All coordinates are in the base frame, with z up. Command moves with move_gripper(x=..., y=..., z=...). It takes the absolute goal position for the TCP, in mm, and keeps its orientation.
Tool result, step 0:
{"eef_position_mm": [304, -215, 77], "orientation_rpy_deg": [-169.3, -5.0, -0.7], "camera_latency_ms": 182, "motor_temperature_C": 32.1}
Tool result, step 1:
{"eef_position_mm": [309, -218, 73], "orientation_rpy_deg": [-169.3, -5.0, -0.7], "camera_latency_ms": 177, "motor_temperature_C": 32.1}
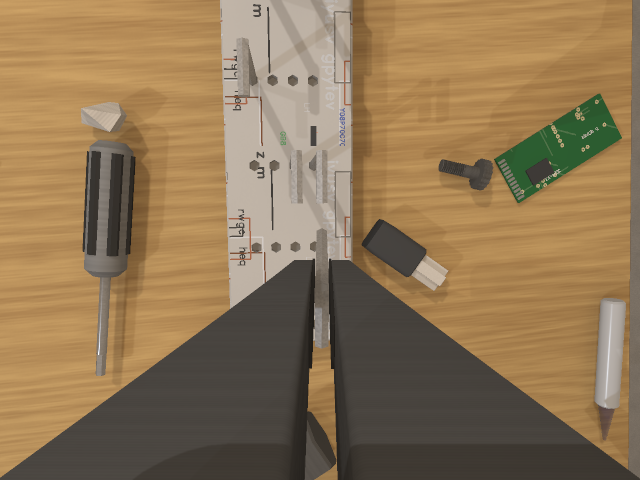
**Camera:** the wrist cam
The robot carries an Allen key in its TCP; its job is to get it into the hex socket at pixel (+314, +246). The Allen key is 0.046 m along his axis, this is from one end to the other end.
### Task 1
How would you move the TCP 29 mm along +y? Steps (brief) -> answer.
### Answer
Now at [309, -218, 73]
Move by [0, 29, 0]
x: 309 + 0 = 309
y: -218 + 29 = -189
z: 73 + 0 = 73
Answer: move_gripper(x=309, y=-189, z=73)

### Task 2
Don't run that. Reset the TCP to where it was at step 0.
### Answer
move_gripper(x=304, y=-215, z=77)
